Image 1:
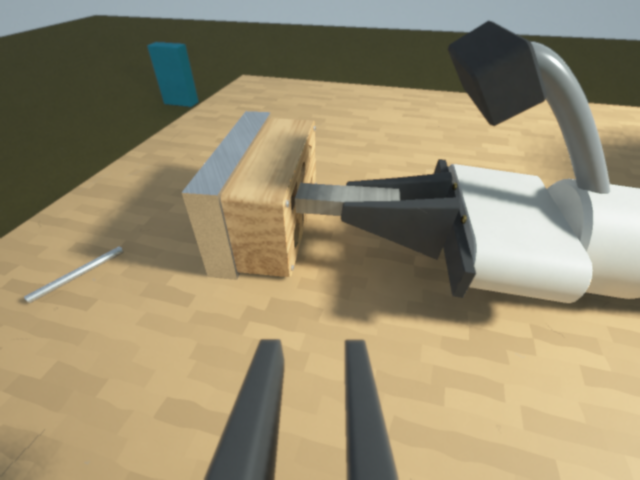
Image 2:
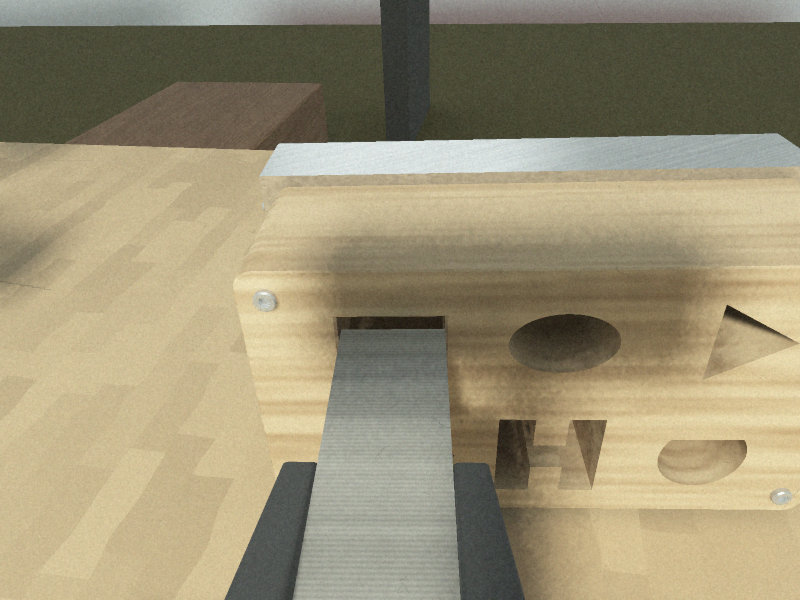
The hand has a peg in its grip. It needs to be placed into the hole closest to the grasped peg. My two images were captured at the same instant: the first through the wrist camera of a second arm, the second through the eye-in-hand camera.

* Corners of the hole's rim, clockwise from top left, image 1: (296, 181), (297, 197), (291, 214), (290, 198)
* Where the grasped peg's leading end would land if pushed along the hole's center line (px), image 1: (294, 197)
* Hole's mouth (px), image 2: (391, 345)
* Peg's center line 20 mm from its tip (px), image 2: (389, 437)
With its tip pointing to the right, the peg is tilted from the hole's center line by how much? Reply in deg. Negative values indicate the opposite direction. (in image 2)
0
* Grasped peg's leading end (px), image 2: (394, 353)
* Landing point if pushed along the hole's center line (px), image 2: (394, 345)
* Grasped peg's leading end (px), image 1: (298, 197)
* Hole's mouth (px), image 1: (294, 197)
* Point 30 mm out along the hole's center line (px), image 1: (341, 201)
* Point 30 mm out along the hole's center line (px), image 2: (381, 478)
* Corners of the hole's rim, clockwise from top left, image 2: (335, 318), (445, 317), (444, 370), (341, 370)
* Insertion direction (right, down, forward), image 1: [-0.99, -0.08, 0.11]
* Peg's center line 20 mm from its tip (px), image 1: (329, 199)
